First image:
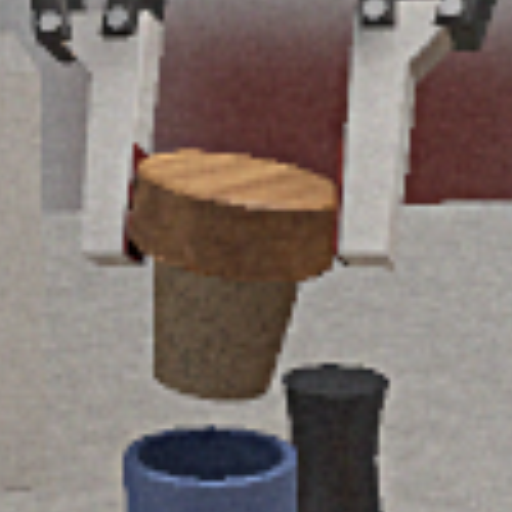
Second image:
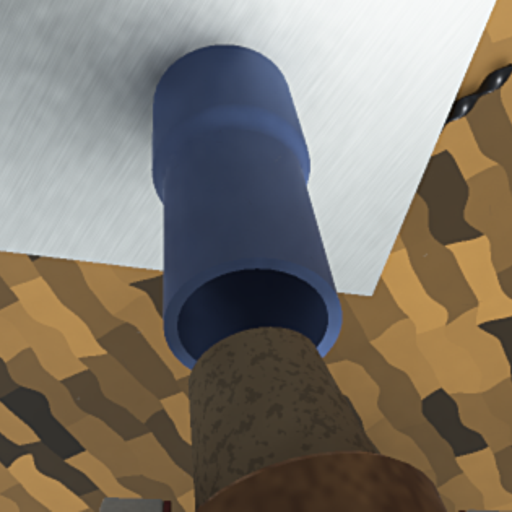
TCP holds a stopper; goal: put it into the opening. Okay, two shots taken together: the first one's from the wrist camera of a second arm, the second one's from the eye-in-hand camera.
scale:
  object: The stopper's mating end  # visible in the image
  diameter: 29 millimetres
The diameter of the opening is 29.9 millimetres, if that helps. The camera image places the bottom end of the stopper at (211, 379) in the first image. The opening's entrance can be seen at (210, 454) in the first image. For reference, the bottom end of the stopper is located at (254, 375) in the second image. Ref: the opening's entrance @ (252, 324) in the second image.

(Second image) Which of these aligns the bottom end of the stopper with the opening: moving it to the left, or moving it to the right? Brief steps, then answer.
Leading end at (254, 375), opening at (252, 324)
Gap along the axis ≈ 14.5 mm
Pushed straight in, it lands at (246, 310)
Its miss has a component of 4.5 px to the left
Scale that way ≈ 5.11 px/mm
Offset = 4.5 / 5.11 = 0.9 mm
Answer: Right
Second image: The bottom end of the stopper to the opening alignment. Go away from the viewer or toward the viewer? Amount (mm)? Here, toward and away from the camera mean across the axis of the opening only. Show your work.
The second image: leading end at (254, 375), opening at (252, 324)
The first image: leading end at (211, 379), opening at (210, 454)
Let g be the gap along the axis, d the offset away from the second image's camera, and s the offset to the right in the second image
s ≈ -0.9 mm
In the second image it looks 8.3 mm out along the axis: 0.76 g + 0.65 d = 8.3
In the first image it looks 15.1 mm out along the axis: 0.94 g - 0.33 d - 0.07 s = 15.1
Solving: g = 14.5 mm, d = -4.2 mm
Answer: Away, 4.2 mm
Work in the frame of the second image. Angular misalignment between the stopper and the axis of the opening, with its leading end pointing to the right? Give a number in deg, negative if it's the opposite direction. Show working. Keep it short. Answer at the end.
Leading end at (254, 375)
20 mm back along its center line: (288, 489)
If it were straight, that would be at (270, 491)
The difference has a component of 18.4 px to the right
At about 6.62 px/mm, that's 18.4 / 6.62 = 2.8 mm
Its back end leans asin(2.8 / 20) = 8° that way, so its leading end points to the left
Answer: -8
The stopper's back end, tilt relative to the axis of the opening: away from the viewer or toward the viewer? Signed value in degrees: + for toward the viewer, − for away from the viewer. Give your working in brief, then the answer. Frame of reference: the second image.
If it were straight, the stopper would be seen about 53° from end-on
It's seen about 54° from end-on
Its back end leans 54 - 53 = 1° away from the viewer, so its leading end points toward the viewer
Answer: -1
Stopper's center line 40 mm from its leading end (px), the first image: (240, 187)
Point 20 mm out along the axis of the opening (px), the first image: (211, 359)
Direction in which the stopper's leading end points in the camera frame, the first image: [-0.16, 0.92, 0.35]
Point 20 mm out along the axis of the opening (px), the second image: (265, 418)
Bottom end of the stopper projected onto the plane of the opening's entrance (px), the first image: (210, 447)
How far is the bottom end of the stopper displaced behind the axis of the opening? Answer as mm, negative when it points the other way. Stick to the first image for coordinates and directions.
4.2
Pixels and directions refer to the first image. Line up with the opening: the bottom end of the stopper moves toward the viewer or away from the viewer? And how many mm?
Toward, 4.2 mm
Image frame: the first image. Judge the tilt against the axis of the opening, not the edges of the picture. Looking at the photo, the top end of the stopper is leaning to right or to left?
right
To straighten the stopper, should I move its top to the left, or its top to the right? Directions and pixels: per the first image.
Top to the left
